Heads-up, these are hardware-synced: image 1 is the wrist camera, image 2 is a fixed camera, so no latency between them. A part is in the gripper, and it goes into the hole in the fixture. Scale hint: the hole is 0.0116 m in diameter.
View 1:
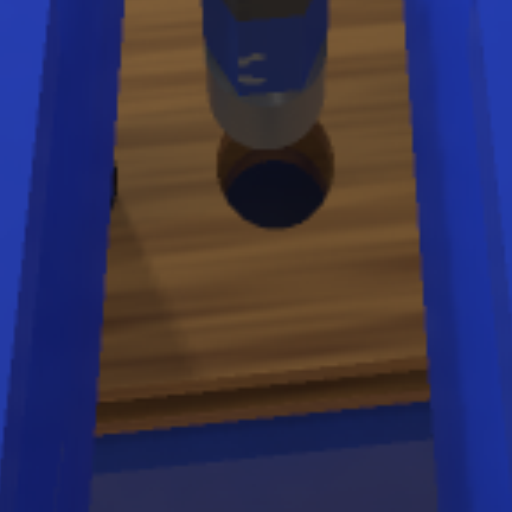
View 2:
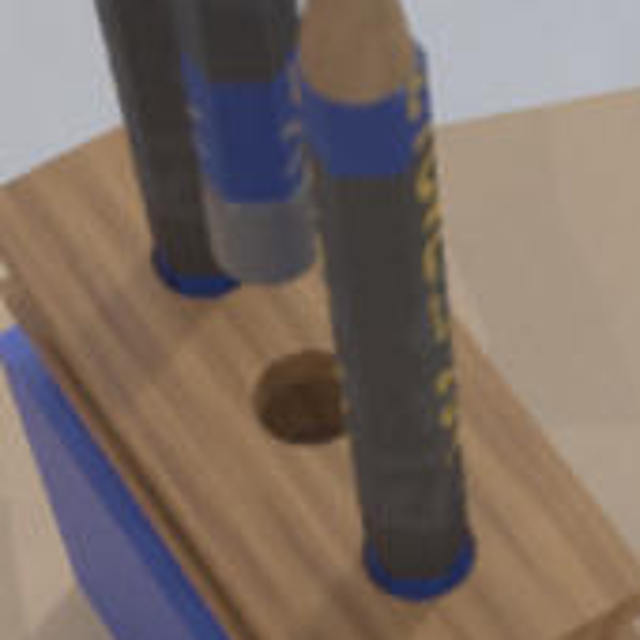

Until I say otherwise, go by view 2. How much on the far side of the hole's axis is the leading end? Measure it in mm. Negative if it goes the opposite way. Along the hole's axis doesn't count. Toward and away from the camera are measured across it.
+0.6

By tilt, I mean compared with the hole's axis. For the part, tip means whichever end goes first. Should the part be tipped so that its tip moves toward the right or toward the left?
Its tip should move toward the right.

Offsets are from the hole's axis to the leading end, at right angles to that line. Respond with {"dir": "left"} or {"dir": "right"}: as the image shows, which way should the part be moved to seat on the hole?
{"dir": "right"}

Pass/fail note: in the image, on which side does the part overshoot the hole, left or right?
Left

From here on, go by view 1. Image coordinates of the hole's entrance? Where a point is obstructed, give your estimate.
[275, 163]

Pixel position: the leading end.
[266, 90]

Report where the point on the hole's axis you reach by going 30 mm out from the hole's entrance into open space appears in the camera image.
[276, 59]

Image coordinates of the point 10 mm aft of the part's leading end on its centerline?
[266, 47]

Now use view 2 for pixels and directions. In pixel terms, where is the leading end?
[269, 247]

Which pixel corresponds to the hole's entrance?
[309, 398]

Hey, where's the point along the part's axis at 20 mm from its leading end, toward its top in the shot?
[250, 107]

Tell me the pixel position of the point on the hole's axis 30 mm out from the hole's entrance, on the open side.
[278, 219]

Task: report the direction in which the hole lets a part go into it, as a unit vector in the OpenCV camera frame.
[0.00, 0.40, 0.92]

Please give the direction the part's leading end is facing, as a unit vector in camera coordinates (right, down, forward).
[-0.02, 0.42, 0.91]

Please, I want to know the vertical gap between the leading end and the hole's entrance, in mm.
25.3

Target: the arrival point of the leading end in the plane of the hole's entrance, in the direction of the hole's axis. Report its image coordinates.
[296, 395]

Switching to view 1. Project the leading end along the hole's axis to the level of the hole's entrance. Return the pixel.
[266, 175]
